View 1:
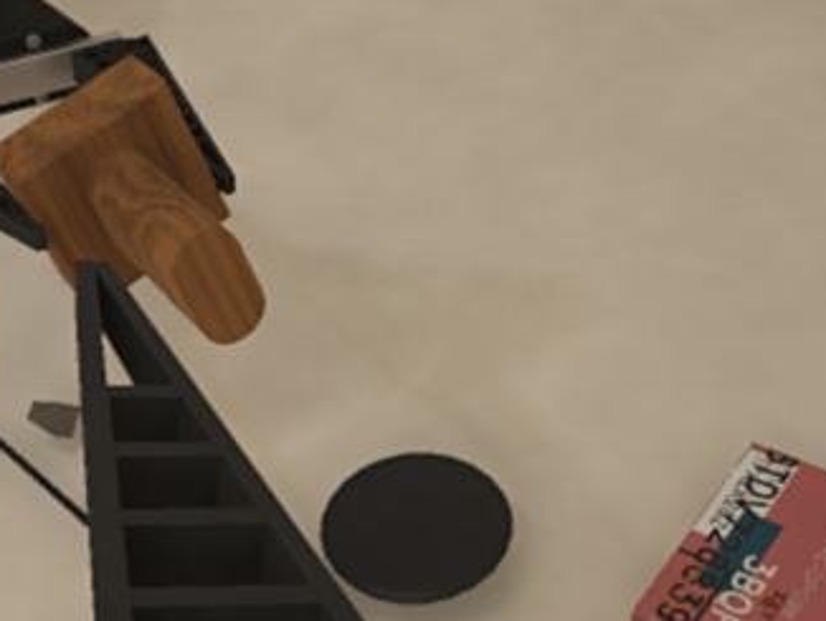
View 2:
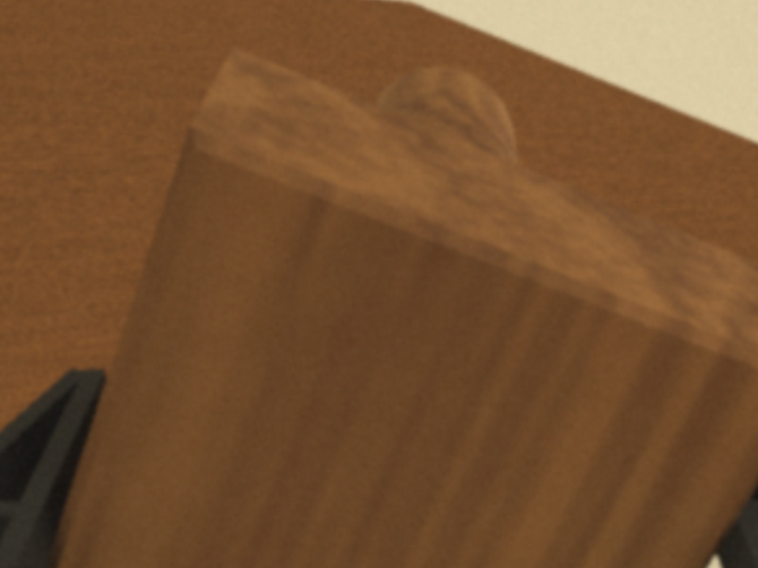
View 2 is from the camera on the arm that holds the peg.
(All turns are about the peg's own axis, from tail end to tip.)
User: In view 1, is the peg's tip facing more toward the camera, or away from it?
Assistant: toward
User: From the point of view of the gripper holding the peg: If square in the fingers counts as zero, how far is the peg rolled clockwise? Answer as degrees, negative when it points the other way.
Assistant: 21
